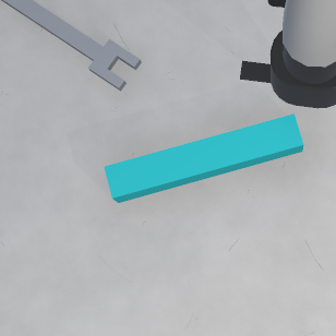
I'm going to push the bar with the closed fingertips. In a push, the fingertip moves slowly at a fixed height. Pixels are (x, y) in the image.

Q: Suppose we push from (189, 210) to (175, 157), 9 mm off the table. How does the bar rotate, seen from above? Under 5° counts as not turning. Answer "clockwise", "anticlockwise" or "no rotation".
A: clockwise
